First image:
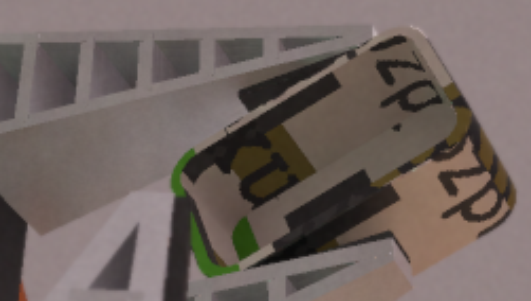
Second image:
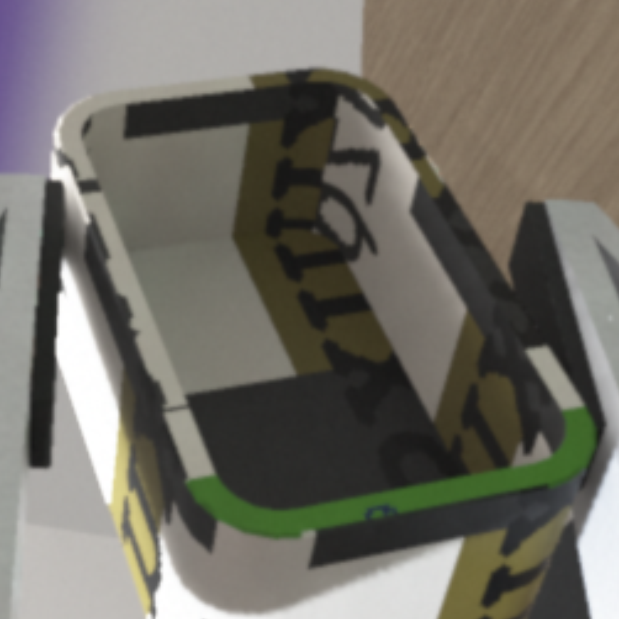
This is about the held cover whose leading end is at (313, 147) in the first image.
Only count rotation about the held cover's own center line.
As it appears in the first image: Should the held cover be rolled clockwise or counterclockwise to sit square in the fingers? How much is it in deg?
16.4° clockwise

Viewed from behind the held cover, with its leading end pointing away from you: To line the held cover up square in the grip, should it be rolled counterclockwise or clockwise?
counterclockwise

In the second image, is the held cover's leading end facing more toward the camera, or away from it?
toward

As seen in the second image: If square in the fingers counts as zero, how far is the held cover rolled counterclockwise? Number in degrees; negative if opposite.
16.4

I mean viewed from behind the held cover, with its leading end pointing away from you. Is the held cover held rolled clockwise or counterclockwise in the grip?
clockwise
